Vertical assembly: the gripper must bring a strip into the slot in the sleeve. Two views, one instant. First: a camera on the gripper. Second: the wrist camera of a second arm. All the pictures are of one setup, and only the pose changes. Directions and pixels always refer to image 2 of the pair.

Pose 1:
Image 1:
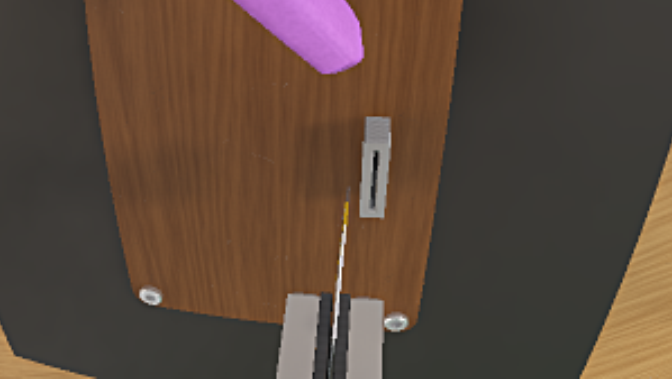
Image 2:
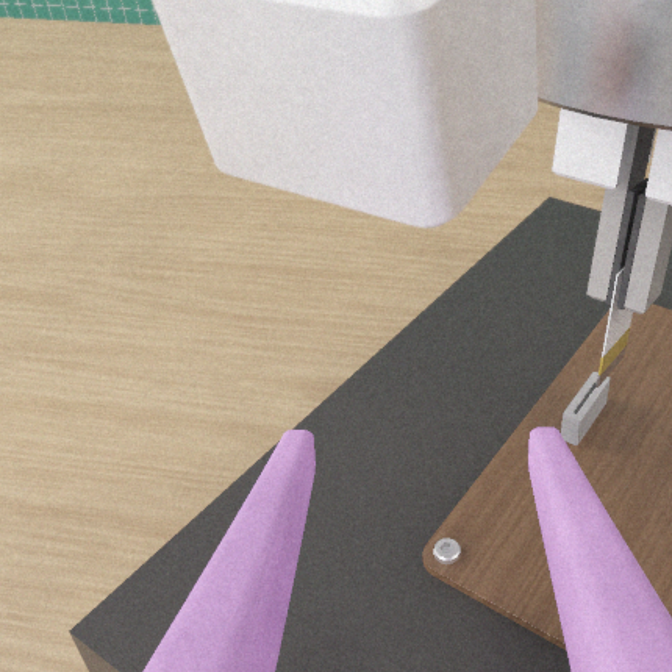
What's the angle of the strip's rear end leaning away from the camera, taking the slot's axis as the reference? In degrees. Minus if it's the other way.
1

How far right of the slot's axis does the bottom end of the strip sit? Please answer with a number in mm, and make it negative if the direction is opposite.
5.0

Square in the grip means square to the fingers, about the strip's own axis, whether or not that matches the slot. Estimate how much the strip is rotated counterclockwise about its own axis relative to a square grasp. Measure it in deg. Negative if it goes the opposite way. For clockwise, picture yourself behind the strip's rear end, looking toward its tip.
-3

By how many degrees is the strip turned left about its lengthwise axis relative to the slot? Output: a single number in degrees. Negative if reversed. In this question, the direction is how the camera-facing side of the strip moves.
3

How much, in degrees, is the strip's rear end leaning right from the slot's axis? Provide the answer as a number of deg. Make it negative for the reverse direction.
1

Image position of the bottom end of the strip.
[610, 371]

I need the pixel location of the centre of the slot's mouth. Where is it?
[587, 395]

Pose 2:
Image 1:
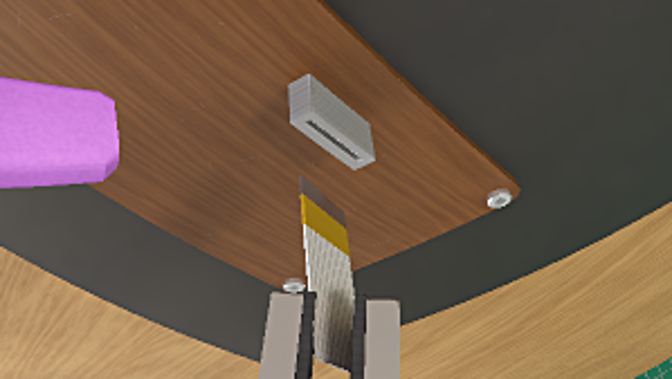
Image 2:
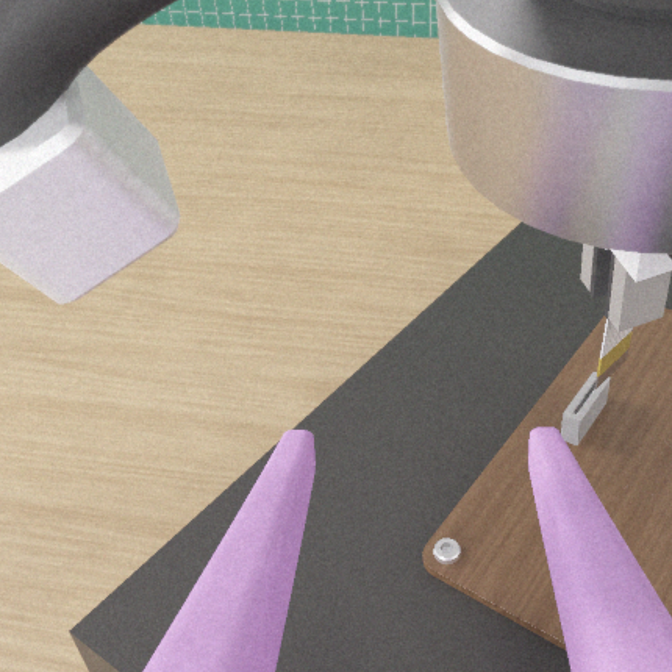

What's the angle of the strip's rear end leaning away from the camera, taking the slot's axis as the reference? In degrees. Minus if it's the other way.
1

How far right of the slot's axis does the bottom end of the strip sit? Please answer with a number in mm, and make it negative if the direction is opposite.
5.2

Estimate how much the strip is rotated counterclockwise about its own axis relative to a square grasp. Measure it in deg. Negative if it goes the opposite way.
29

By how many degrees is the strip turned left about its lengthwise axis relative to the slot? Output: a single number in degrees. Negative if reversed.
8

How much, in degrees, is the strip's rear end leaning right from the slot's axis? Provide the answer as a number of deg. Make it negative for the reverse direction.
1

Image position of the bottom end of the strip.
[610, 373]

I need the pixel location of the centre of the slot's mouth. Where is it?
[587, 395]

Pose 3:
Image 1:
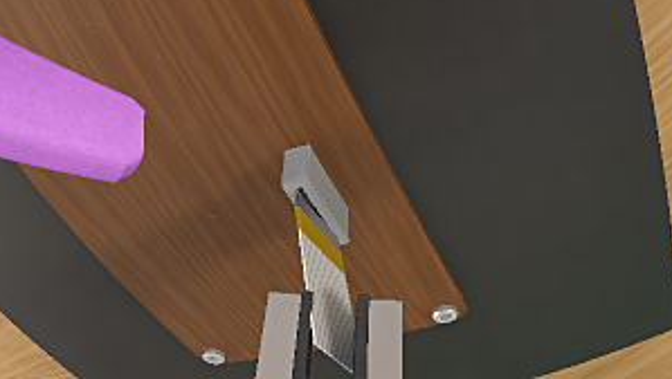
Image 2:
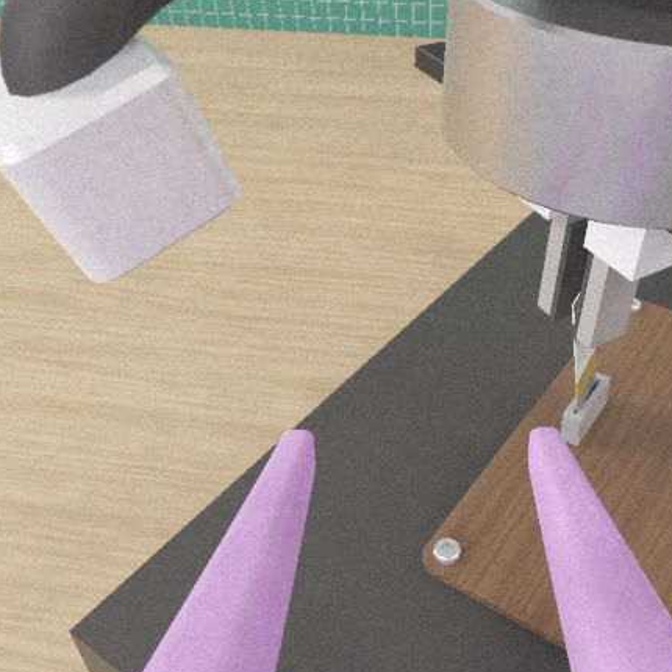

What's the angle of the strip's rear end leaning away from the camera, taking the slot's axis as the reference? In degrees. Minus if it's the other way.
2

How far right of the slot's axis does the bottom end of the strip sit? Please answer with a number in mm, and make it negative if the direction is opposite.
-0.1

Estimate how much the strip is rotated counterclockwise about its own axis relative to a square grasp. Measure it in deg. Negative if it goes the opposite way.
31

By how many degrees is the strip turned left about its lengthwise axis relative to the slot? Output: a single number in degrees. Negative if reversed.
-7

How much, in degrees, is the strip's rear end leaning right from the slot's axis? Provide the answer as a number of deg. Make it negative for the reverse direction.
-8

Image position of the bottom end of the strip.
[587, 394]

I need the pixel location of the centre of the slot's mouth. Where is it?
[587, 395]

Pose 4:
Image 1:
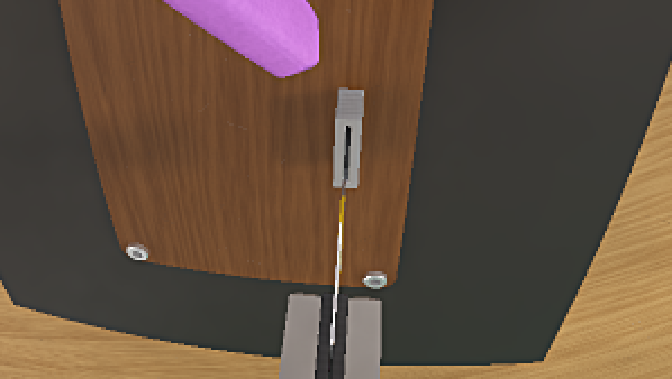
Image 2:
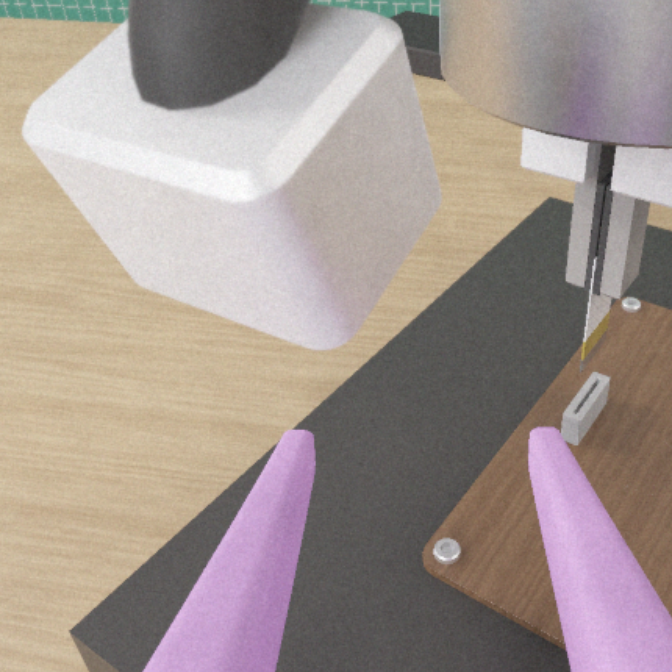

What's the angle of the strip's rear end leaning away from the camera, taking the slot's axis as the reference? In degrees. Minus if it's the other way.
0

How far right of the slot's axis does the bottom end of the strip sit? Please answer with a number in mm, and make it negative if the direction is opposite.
0.0

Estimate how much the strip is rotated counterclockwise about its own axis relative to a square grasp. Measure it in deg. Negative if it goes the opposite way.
0

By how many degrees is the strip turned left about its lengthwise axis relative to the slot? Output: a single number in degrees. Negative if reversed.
0

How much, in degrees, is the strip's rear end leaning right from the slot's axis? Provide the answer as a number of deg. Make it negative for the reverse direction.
0

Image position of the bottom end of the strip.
[592, 355]

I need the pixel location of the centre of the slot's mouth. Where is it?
[587, 395]

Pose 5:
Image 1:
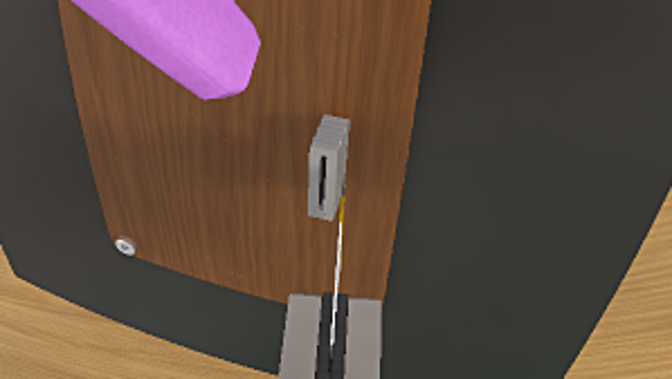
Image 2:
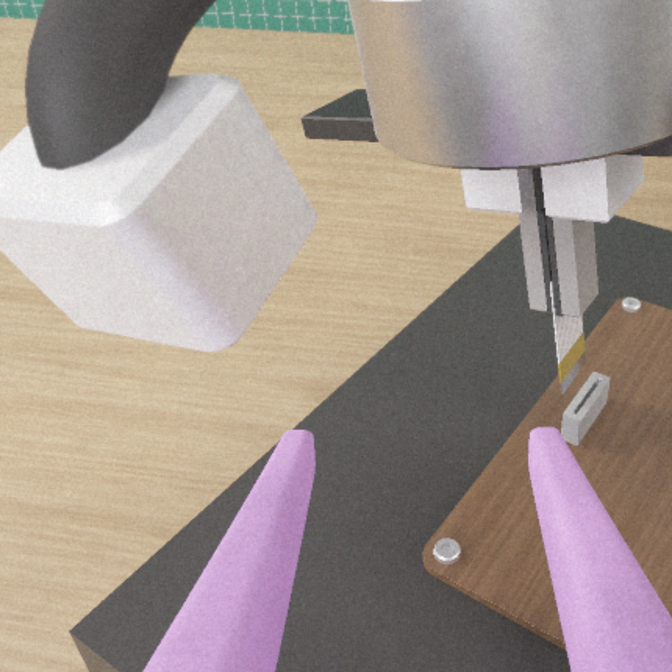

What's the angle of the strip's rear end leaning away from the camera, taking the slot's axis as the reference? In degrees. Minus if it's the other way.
4

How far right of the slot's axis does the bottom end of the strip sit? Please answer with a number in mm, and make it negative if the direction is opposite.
-4.2

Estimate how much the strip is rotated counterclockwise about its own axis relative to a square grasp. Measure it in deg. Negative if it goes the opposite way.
0

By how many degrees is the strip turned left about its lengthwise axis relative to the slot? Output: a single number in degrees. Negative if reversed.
-1

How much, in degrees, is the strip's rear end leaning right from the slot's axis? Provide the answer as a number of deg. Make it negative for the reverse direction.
-10

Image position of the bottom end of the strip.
[573, 377]

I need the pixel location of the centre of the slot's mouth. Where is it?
[587, 395]

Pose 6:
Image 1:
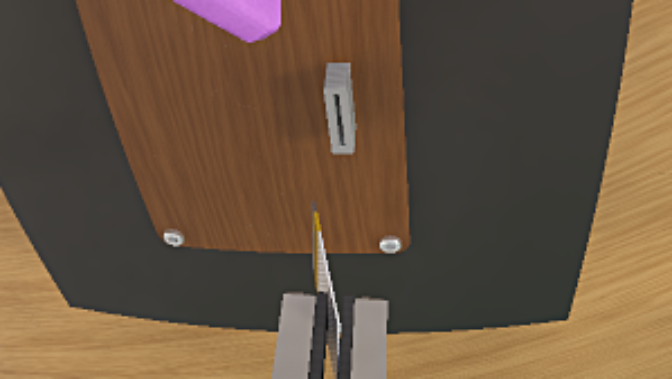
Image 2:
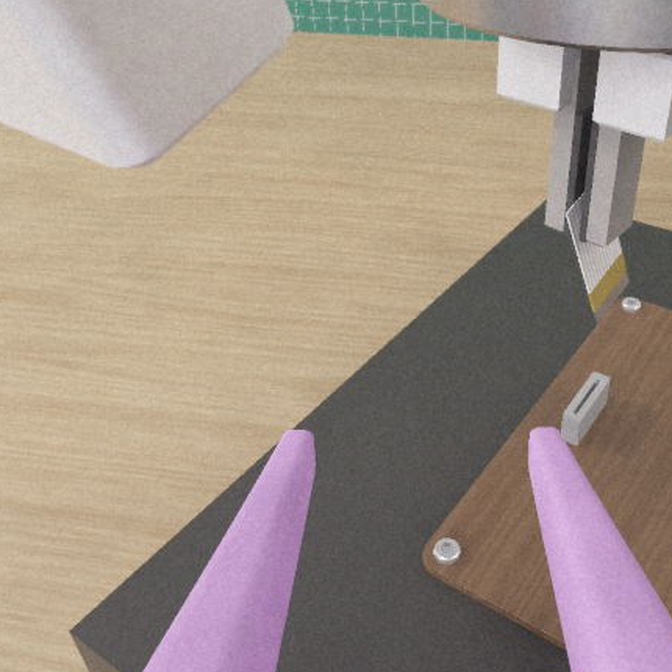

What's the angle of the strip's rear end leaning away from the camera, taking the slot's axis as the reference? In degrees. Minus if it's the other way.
-10

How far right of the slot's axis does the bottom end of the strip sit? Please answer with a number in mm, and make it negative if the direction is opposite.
3.0

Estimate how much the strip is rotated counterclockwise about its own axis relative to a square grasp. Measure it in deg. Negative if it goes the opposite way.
1

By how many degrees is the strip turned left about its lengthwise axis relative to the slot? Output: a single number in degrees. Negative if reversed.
7

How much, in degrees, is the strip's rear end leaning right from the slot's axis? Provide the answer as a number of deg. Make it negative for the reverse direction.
-16

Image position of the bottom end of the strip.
[613, 302]

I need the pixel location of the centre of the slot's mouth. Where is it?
[587, 395]
